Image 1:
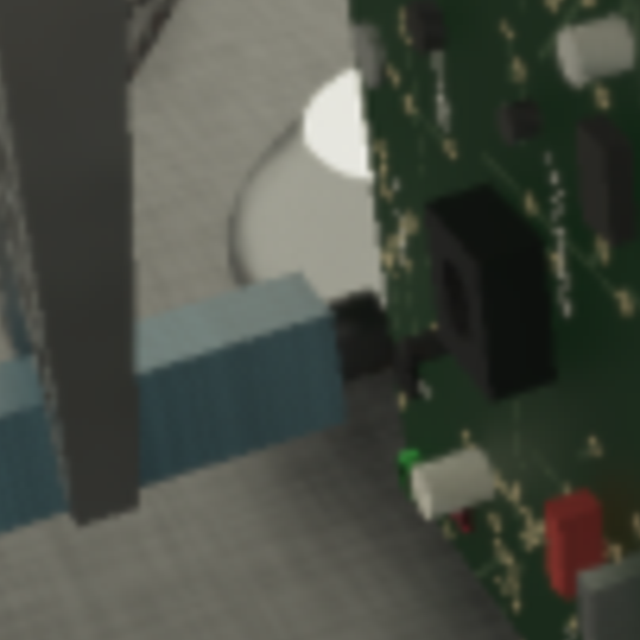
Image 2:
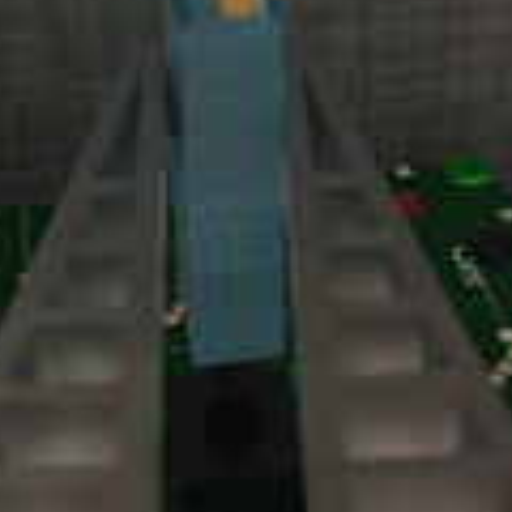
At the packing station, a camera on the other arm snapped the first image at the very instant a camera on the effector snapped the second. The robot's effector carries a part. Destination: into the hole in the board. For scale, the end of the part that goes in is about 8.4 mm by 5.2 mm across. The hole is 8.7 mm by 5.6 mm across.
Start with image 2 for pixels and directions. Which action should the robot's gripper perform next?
It's lined up and straight, so slide it straight in.

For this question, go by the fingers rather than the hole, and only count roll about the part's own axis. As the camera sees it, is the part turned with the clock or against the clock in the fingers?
against

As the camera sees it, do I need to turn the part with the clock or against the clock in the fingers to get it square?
with
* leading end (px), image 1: [381, 327]
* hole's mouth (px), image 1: [457, 302]
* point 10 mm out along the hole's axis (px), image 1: [357, 334]
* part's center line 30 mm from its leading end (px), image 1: [70, 426]
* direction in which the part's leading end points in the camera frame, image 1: [0.92, -0.30, 0.24]
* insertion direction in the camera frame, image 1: [0.92, -0.30, 0.24]
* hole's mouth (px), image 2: [232, 425]
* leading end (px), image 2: [230, 366]
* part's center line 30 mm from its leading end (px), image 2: [222, 94]
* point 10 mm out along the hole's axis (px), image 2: [230, 347]
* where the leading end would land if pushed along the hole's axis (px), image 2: [232, 424]
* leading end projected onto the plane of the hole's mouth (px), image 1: [457, 303]
